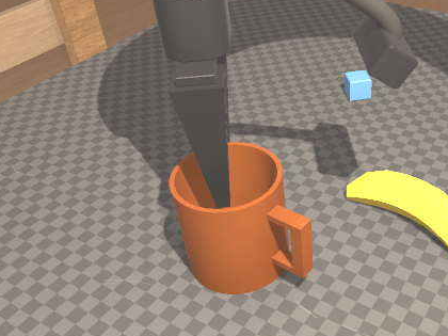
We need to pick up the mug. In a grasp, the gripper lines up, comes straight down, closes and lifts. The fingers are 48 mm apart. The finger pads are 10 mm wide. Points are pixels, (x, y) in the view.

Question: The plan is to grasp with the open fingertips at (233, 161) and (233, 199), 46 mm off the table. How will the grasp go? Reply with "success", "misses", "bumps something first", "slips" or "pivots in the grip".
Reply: success
